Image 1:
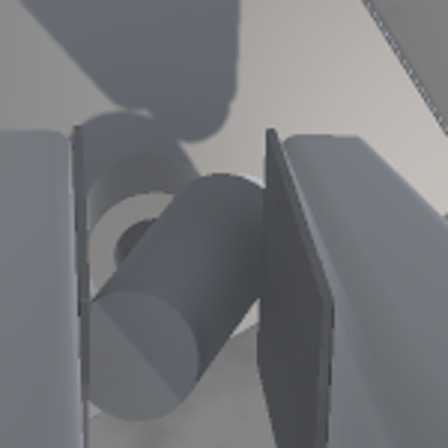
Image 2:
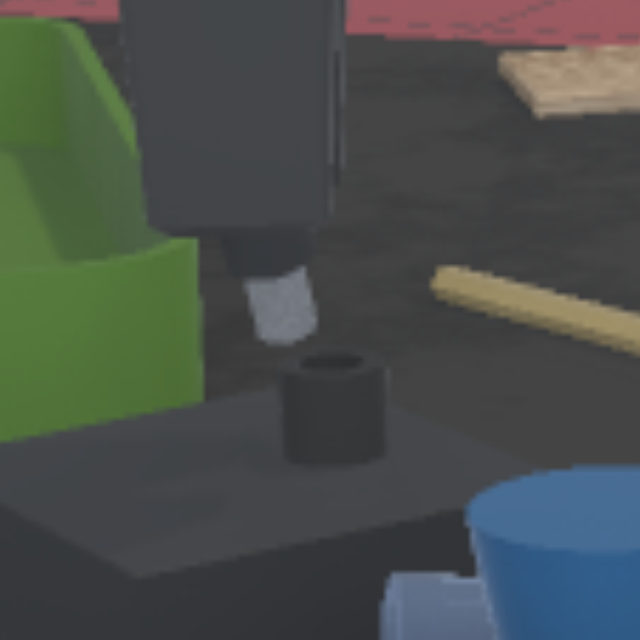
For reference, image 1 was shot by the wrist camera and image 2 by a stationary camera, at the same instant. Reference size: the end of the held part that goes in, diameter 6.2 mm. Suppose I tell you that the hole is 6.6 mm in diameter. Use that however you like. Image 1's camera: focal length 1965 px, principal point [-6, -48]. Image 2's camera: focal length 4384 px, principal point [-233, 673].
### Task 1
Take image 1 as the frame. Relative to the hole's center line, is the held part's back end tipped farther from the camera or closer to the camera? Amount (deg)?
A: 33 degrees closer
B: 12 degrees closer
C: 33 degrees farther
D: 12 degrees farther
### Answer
B
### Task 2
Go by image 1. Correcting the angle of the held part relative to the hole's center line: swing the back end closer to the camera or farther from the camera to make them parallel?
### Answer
farther
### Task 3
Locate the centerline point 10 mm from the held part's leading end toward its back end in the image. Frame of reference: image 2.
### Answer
[268, 245]
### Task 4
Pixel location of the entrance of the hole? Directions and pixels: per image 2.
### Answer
[331, 362]
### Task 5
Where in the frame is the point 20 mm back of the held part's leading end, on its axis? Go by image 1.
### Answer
[197, 271]
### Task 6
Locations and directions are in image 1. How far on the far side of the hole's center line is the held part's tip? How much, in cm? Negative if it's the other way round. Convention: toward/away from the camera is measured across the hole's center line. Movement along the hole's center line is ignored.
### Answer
-0.33
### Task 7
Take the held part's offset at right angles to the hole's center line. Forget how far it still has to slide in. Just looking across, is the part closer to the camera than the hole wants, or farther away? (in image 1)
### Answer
closer
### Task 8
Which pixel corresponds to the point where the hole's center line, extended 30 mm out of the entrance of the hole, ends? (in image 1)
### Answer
[177, 434]
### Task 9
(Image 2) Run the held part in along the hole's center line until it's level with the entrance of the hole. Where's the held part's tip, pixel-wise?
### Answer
[288, 346]
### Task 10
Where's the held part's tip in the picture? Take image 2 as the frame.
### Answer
[287, 328]
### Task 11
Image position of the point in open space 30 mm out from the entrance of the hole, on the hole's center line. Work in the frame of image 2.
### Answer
[321, 71]
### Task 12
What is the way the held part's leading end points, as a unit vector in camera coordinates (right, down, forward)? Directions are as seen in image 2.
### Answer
[0.26, 0.81, 0.52]
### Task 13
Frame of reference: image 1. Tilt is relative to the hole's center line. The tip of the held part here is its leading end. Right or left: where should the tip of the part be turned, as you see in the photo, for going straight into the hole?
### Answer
left
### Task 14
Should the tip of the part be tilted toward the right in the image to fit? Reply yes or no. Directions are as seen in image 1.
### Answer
no
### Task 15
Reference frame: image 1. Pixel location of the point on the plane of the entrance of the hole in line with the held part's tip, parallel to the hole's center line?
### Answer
[240, 203]
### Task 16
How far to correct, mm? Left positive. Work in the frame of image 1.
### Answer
7.6 mm
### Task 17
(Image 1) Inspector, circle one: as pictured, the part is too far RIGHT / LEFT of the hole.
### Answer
Right
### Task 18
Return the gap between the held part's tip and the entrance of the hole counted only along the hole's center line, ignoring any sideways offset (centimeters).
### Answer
0.19
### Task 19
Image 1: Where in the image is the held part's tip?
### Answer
[242, 211]
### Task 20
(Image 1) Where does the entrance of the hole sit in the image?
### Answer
[154, 256]
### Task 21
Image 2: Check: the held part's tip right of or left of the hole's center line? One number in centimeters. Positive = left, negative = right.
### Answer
0.43
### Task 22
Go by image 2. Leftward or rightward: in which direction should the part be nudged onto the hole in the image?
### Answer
Rightward
